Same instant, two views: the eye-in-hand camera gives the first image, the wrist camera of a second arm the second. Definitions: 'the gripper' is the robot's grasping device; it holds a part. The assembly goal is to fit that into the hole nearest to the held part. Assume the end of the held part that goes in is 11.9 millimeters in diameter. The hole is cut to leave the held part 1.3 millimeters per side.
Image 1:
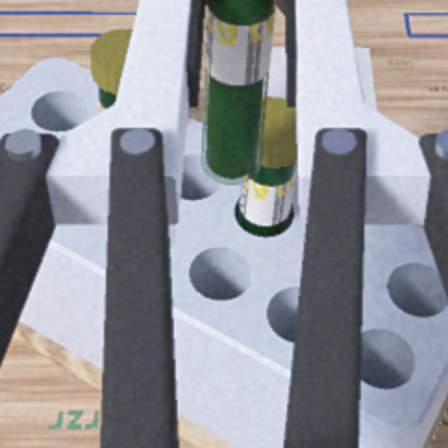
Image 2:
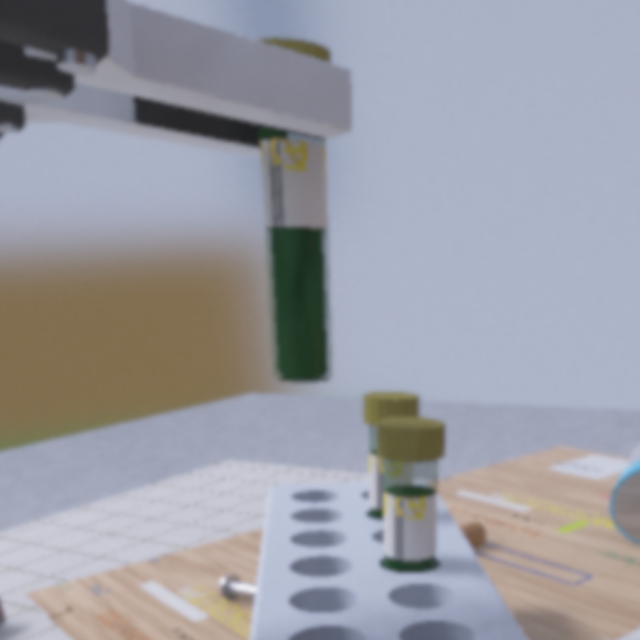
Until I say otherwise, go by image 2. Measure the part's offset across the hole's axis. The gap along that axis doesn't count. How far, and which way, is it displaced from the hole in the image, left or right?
2 mm left

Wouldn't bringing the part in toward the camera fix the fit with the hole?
No

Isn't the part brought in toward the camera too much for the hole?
Yes
